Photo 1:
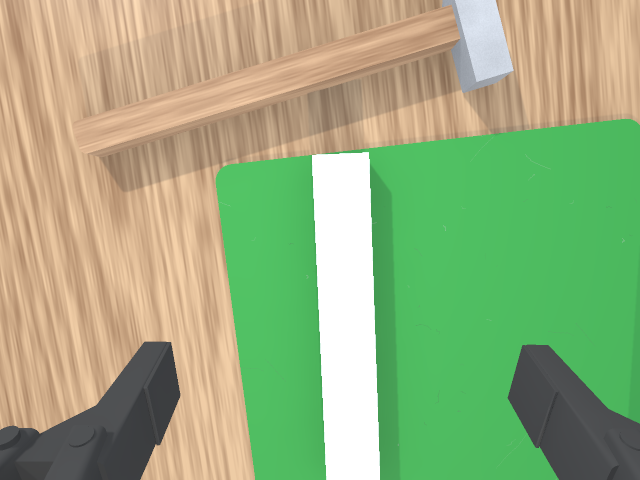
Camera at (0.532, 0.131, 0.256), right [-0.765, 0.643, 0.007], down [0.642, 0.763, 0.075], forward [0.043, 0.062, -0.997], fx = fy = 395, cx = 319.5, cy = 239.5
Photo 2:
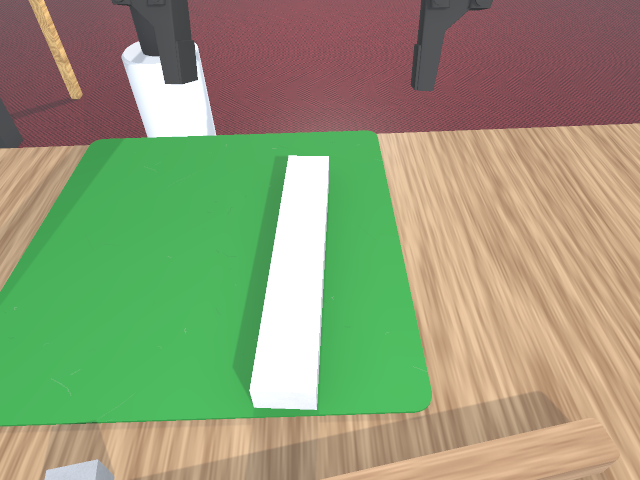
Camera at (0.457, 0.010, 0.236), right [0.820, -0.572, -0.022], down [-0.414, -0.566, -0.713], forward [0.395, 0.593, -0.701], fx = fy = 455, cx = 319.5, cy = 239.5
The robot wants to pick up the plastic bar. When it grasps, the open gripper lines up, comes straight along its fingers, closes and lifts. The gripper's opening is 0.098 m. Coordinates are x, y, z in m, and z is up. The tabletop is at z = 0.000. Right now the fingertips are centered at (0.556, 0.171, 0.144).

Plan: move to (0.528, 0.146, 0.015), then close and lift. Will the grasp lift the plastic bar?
Yes

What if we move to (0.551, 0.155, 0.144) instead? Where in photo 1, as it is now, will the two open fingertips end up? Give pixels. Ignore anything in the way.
(151, 313) and (492, 316)

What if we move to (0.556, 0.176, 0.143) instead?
(188, 377) and (519, 380)
